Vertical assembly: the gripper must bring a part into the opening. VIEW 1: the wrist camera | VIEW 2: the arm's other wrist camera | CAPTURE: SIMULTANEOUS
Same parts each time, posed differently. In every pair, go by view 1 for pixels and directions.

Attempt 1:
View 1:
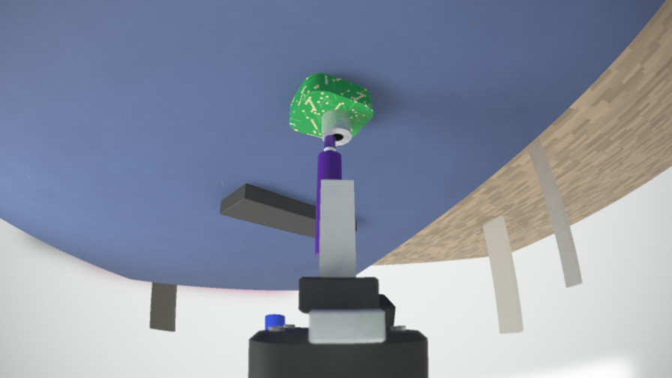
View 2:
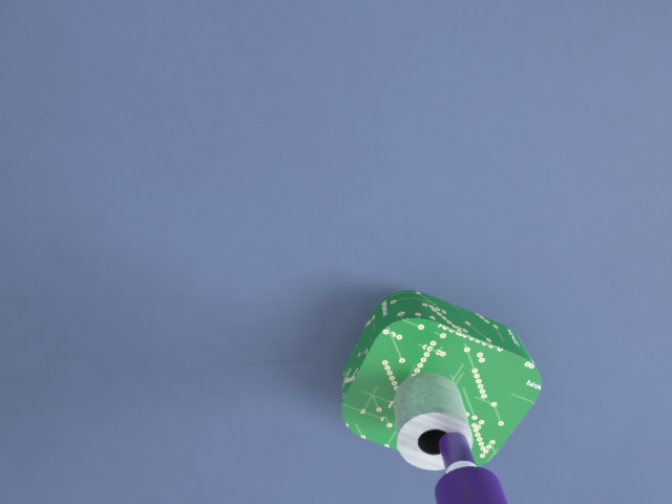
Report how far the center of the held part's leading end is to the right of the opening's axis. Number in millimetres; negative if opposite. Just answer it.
-3.3
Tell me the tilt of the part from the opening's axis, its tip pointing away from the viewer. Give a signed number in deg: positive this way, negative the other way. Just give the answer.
0.2

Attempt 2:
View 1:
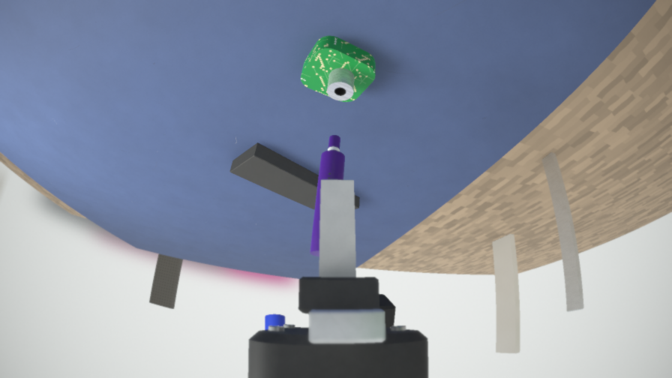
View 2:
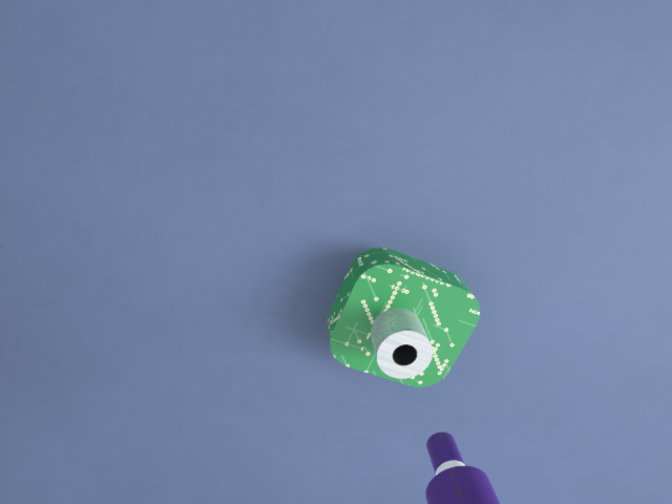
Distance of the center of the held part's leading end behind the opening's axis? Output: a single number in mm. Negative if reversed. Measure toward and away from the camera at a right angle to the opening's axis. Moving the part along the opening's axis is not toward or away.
1.2
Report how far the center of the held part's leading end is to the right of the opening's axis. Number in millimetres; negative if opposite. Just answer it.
-0.4
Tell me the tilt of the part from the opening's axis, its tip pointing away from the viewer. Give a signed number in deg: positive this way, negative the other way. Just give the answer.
0.0

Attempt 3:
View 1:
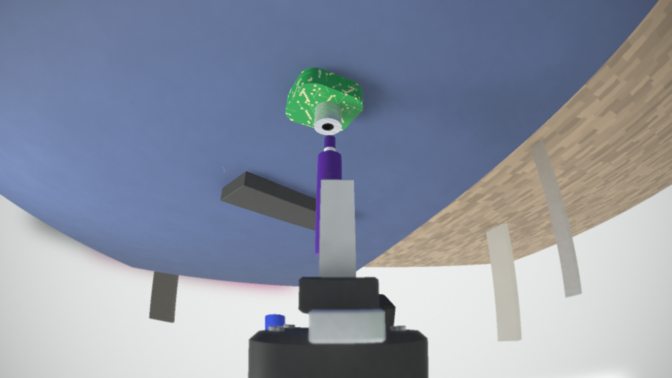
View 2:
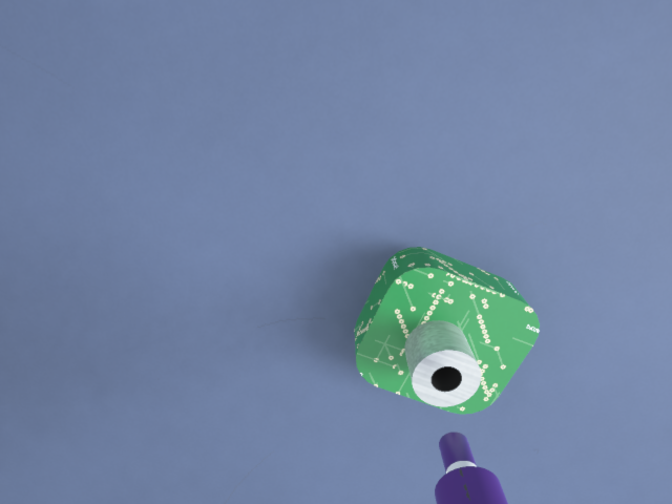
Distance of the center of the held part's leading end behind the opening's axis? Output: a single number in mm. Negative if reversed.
-5.6
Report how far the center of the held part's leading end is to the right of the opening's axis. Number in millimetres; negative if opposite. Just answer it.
1.1
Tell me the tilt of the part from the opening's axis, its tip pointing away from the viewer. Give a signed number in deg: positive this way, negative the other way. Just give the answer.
0.0

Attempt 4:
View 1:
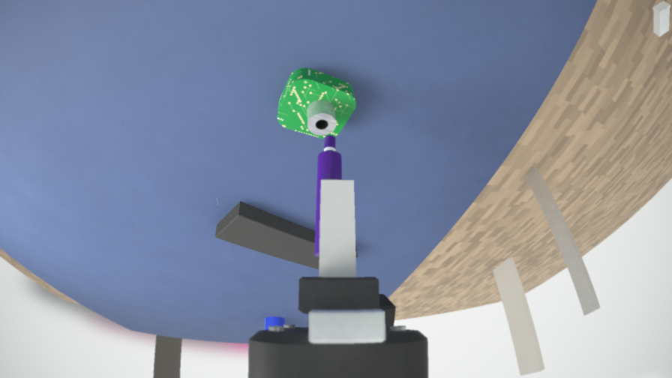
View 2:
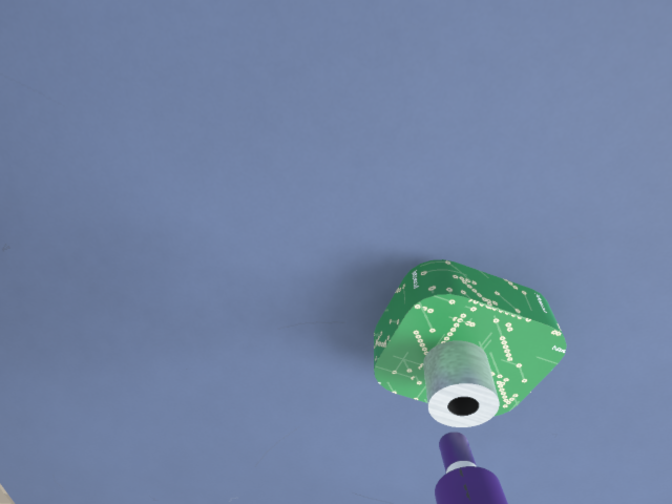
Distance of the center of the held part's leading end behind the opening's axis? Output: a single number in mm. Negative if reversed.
1.4
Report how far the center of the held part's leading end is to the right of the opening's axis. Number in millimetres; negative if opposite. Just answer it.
3.2
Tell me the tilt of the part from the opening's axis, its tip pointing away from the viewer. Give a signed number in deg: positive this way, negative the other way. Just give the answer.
-11.9

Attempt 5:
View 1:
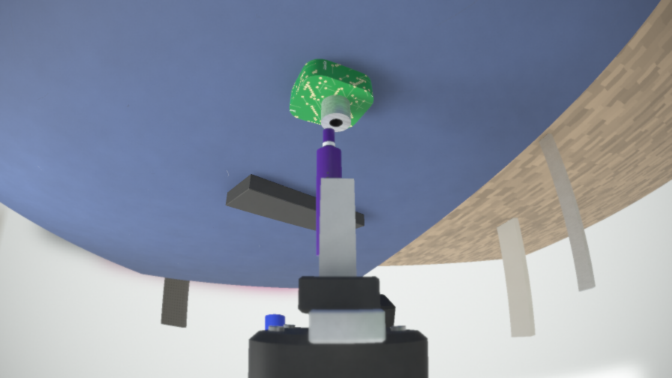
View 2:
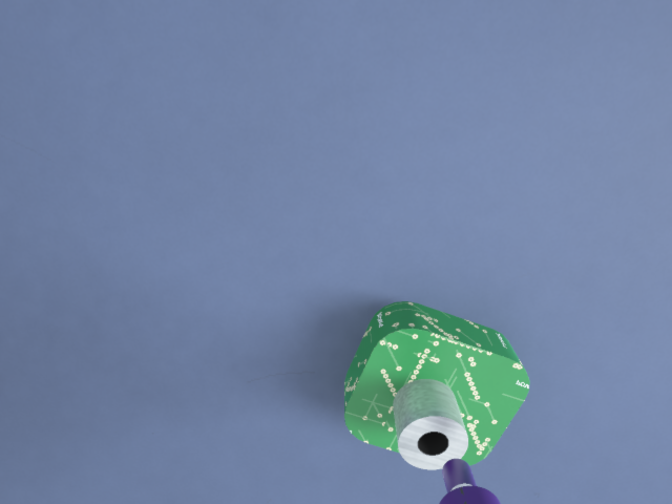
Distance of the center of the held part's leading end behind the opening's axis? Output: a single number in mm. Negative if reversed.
-1.3
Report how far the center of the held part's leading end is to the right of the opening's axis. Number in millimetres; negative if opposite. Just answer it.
-3.3
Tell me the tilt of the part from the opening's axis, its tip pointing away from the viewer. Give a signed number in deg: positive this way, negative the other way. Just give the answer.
-8.8
